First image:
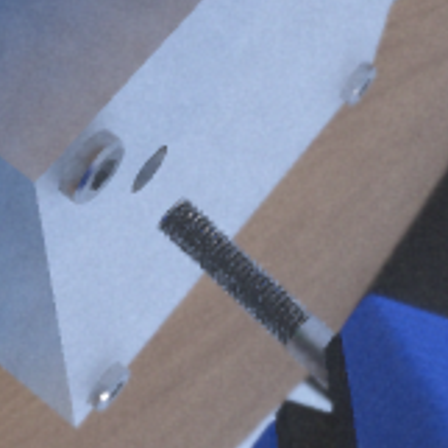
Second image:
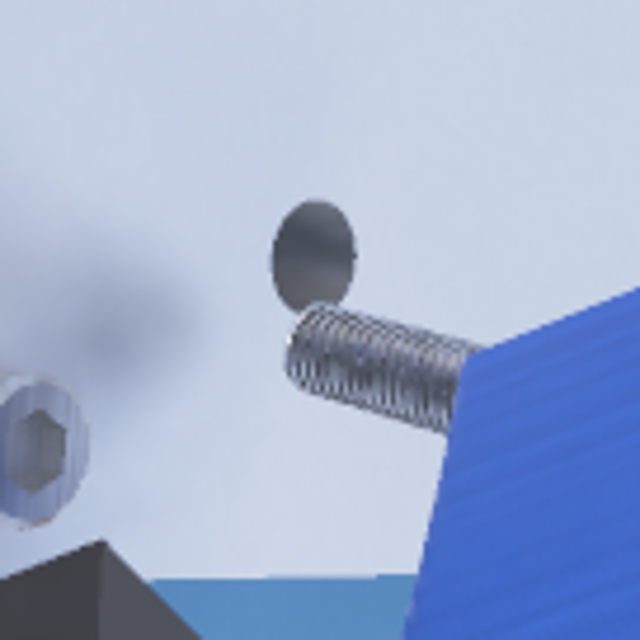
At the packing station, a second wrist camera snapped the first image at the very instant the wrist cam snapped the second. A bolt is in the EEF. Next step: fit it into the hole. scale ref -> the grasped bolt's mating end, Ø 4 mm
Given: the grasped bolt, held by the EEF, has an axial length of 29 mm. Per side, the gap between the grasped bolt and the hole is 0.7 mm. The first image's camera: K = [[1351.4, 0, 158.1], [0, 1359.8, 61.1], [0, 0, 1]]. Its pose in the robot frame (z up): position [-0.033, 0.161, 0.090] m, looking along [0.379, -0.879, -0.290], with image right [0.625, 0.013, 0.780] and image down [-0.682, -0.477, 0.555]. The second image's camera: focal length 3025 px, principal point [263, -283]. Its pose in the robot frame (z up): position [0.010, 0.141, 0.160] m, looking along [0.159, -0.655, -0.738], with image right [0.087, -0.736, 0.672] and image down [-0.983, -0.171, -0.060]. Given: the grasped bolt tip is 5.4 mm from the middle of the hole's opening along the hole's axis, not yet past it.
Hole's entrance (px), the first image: [149, 169]
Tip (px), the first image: [171, 212]
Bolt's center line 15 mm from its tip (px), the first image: [298, 330]
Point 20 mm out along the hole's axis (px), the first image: [323, 299]
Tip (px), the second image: [315, 347]
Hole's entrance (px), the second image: [314, 258]
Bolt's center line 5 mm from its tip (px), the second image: [397, 370]
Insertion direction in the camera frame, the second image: [-0.67, 0.06, 0.74]
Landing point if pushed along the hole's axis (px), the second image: [231, 335]
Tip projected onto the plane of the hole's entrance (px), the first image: [124, 177]
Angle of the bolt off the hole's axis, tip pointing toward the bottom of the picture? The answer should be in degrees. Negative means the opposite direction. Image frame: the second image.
-6
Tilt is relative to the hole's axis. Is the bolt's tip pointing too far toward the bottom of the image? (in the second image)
No
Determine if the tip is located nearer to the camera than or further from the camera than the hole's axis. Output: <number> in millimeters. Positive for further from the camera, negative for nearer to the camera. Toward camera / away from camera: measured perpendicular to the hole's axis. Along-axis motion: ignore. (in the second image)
-4.5
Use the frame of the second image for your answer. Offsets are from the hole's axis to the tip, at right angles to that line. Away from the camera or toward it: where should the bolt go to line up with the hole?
Away from it
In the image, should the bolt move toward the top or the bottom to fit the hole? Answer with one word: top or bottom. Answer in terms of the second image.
top
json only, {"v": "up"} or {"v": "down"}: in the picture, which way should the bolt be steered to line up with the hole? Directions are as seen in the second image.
{"v": "up"}
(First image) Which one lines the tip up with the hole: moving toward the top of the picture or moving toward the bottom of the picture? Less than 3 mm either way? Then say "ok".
ok
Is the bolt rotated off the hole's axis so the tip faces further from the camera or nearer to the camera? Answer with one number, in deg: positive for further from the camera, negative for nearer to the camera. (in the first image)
+1
